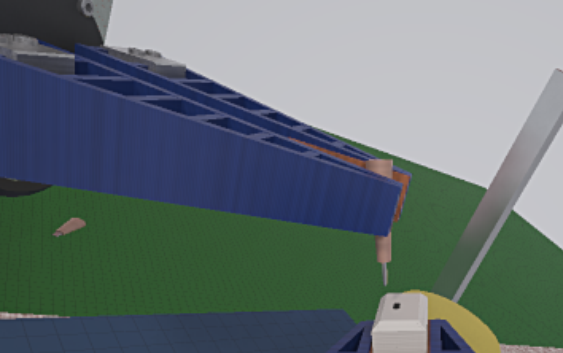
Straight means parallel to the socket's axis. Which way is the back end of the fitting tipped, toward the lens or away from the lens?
Away from the lens
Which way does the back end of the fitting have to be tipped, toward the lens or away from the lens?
Toward the lens
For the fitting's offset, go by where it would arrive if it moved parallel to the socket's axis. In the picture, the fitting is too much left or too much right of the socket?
Too much left
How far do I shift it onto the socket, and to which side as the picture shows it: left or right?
2.9 mm to the right
